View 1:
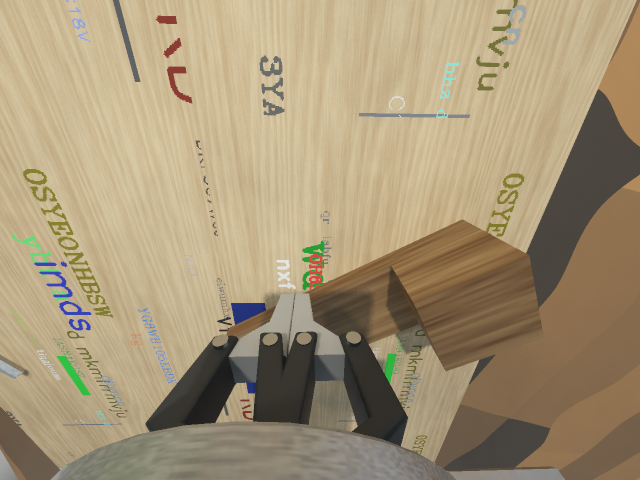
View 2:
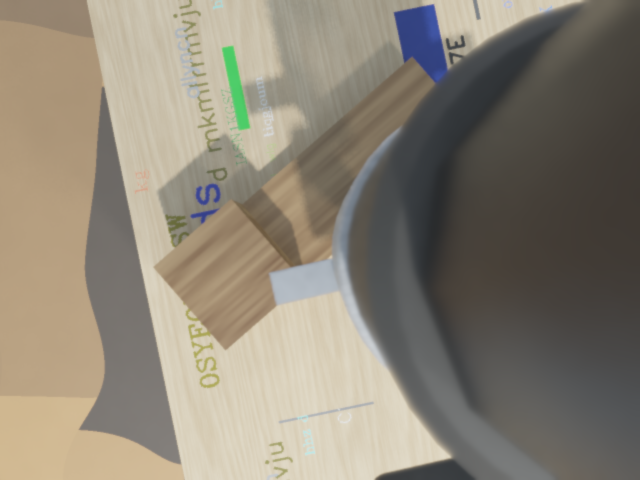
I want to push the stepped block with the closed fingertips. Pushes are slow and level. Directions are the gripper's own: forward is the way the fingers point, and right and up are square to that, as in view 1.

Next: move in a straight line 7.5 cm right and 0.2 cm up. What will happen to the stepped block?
It slides, and turns clockwise by about 25° (seen from above).

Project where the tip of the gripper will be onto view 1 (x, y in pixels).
(471, 298)
